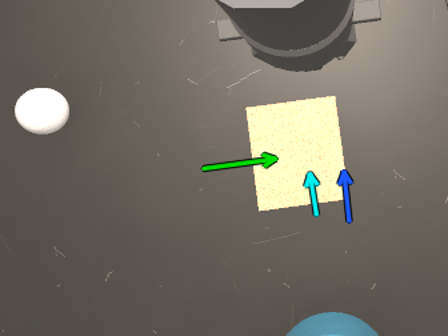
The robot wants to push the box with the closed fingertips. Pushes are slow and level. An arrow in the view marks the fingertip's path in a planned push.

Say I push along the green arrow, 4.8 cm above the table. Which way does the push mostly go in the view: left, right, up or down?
right

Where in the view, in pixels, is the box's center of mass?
[301, 151]

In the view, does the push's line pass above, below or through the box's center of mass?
Through it

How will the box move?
It slides along with almost no turn.
